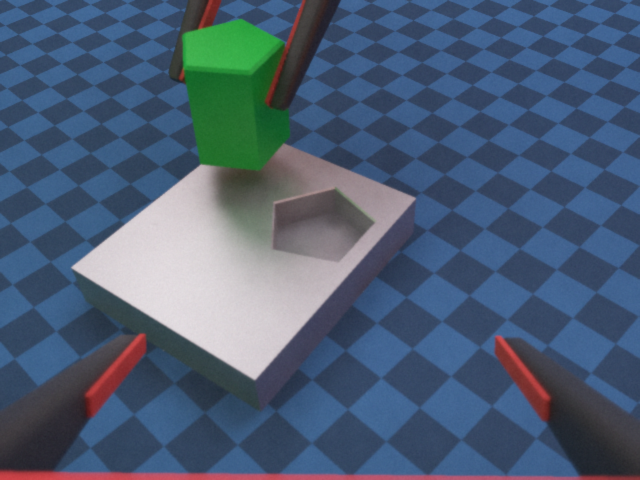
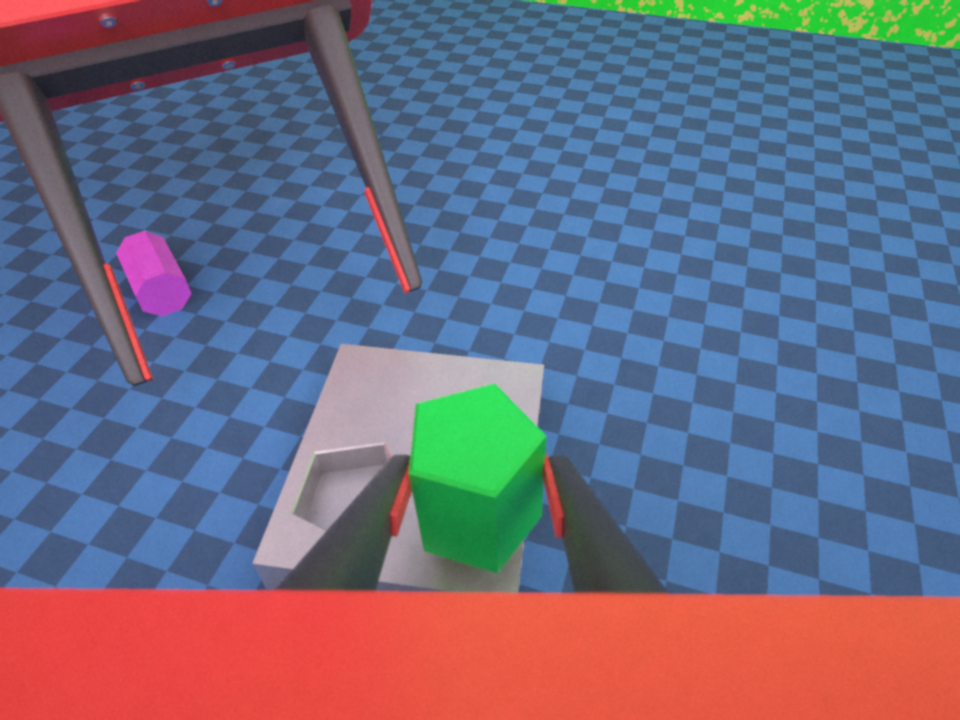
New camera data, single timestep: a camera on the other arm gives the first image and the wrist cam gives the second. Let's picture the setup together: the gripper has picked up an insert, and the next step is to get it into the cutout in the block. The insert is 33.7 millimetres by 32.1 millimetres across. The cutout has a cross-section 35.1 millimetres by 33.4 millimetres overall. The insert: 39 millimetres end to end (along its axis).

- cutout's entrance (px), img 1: (318, 223)
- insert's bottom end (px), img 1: (240, 143)
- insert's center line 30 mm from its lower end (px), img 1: (231, 69)
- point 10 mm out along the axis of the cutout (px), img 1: (317, 200)
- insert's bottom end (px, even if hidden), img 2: (477, 518)
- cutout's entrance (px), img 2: (351, 487)
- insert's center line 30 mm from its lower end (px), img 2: (473, 456)
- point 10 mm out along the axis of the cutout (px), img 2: (346, 469)
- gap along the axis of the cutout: 9.4 mm
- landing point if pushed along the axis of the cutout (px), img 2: (478, 535)
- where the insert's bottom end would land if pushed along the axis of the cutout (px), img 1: (243, 164)
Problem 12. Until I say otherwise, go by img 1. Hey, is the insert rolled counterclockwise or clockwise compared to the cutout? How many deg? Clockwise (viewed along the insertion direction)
counterclockwise, 8°
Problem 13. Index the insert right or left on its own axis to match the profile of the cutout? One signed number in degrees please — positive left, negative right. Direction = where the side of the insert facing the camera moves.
8
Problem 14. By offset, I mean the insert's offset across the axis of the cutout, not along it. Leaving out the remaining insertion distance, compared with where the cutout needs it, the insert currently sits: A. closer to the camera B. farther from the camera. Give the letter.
B
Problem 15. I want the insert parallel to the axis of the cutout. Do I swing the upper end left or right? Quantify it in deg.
left, 1°
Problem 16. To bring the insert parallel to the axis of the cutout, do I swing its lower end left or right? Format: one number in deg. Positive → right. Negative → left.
1
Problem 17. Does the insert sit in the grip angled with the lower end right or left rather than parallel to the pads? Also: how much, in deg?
left, 2°
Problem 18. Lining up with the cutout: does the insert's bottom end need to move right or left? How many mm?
right, 23.8 mm
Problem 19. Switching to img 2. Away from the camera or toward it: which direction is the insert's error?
Toward the camera.
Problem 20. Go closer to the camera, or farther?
Farther.
